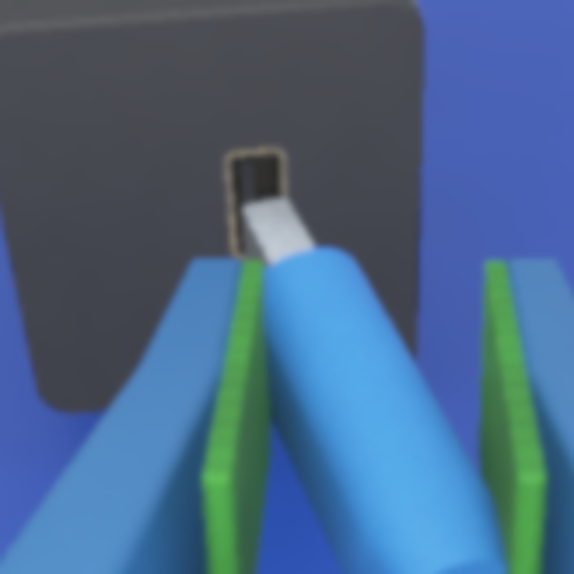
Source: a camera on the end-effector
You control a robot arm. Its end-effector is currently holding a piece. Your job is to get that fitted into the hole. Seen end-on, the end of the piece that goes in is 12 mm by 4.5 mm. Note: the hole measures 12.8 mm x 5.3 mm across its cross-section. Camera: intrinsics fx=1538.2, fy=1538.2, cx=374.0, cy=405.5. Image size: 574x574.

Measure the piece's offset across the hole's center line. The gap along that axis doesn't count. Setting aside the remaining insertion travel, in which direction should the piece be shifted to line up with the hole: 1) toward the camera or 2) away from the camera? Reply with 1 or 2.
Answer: 2

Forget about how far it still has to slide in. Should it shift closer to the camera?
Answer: No

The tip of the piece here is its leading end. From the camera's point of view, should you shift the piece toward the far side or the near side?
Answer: The far side

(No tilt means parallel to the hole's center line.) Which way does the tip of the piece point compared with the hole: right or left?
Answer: Left

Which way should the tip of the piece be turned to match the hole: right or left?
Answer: Right

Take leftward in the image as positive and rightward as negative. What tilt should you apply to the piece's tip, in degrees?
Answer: -11.0°
